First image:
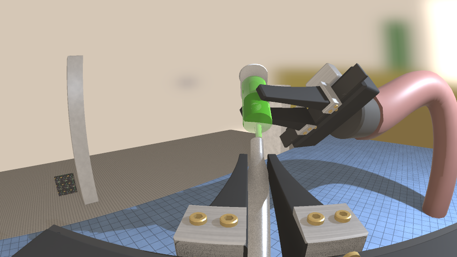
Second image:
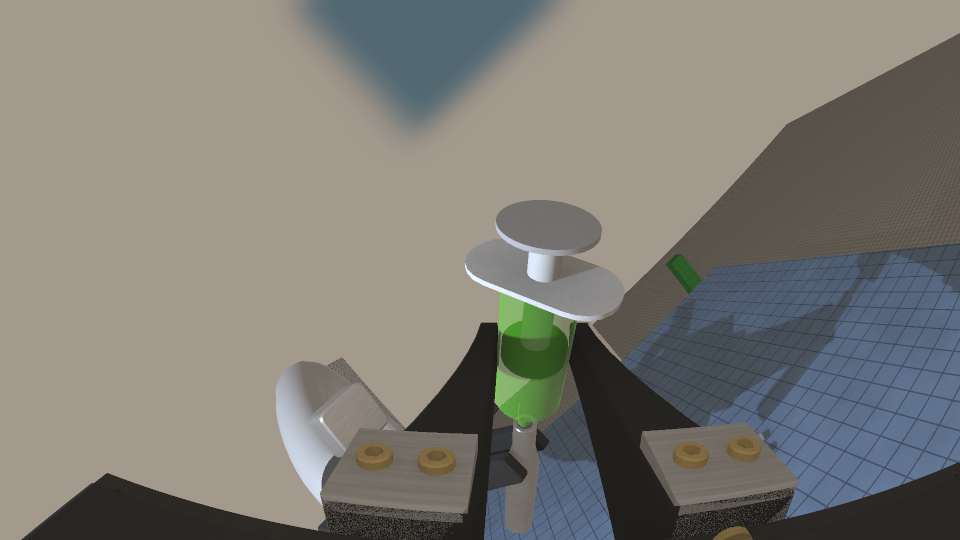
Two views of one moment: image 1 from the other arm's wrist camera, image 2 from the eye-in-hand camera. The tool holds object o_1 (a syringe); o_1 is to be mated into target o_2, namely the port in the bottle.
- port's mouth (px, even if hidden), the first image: (256, 140)
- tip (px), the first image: (258, 138)
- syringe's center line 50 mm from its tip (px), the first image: (254, 94)
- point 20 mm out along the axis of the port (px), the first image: (256, 119)
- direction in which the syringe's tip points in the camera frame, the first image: [-0.03, 0.73, -0.68]
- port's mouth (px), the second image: (525, 422)
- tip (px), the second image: (523, 422)
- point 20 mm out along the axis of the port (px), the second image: (527, 386)
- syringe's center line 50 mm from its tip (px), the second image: (538, 313)
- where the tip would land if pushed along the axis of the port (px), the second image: (523, 425)
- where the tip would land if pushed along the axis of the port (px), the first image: (259, 140)
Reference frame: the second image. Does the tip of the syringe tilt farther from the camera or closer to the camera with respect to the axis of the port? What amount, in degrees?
0 degrees
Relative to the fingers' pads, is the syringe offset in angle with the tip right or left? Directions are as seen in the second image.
left
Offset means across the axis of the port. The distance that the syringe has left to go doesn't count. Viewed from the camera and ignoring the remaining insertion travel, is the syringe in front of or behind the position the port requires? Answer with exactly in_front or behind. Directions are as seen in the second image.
in_front
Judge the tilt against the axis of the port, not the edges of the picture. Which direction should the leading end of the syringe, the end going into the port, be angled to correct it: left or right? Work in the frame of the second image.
right
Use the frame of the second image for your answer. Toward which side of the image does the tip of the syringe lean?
Left
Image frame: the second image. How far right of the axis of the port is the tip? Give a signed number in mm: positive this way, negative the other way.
-0.5
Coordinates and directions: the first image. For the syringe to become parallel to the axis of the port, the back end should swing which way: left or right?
right
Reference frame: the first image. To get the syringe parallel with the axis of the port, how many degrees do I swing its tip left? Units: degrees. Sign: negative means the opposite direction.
2
